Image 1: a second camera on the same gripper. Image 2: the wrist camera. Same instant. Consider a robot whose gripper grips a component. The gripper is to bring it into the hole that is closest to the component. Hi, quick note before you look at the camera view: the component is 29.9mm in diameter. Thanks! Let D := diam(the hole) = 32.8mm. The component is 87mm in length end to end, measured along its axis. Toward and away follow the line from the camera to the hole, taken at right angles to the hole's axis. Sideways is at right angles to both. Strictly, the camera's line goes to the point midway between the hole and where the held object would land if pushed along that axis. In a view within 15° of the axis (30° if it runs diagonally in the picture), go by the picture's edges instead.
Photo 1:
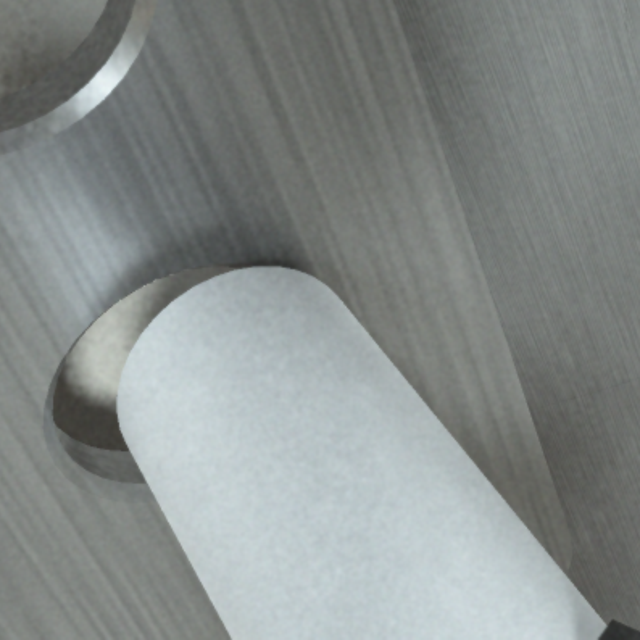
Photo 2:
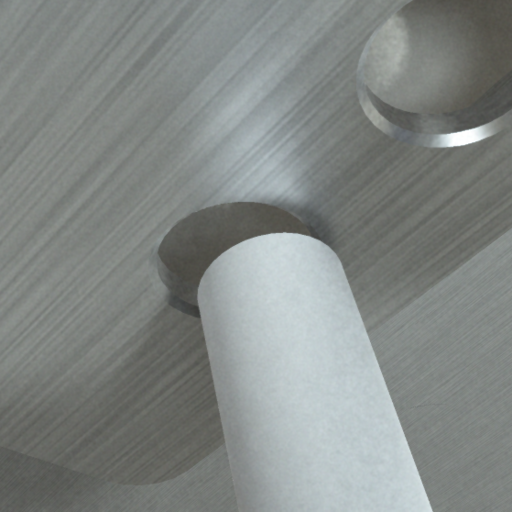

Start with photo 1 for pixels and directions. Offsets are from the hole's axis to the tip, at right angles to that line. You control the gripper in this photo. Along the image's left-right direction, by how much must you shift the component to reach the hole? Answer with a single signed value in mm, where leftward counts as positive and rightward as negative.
+5.6 mm
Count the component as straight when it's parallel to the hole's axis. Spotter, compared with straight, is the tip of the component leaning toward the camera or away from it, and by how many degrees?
Away from the camera, 6°
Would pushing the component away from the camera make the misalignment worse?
No
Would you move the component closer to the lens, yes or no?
No
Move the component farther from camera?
Yes
